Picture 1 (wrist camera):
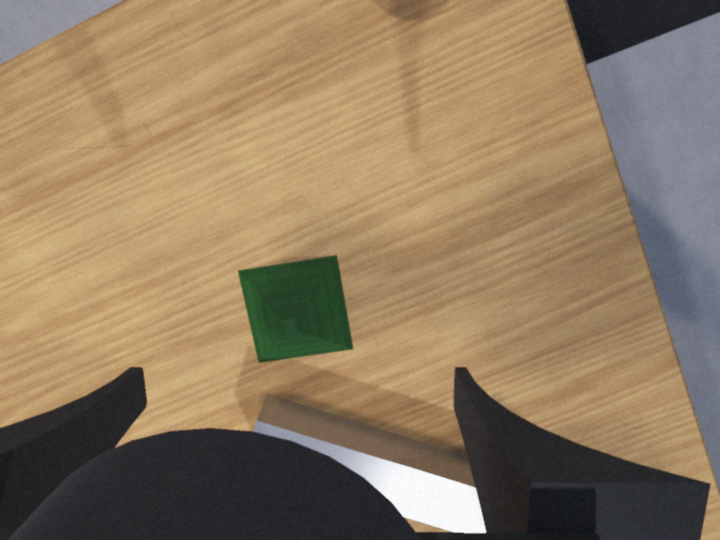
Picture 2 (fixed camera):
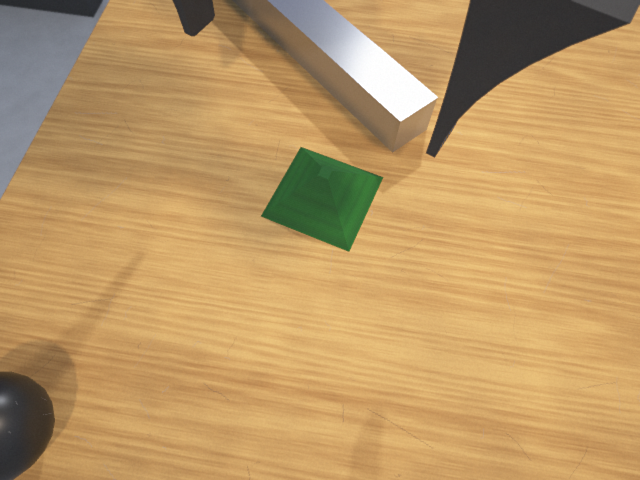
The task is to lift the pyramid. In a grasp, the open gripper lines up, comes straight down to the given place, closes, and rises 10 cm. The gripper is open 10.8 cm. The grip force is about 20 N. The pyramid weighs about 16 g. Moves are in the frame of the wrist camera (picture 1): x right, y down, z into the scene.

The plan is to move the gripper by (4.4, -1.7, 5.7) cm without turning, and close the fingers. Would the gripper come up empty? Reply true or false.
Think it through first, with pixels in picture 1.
Open fingertips: (293, 320) and (526, 319)
Their height above the table: 1.0 cm
Way in: a finger hits the pyramid at (283, 320).
Answer: true

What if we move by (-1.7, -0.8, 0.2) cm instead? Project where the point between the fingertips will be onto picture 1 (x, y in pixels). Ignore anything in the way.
(251, 360)

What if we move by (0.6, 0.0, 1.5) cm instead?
(318, 376)

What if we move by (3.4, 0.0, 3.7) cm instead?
(389, 366)

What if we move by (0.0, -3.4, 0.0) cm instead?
(298, 288)
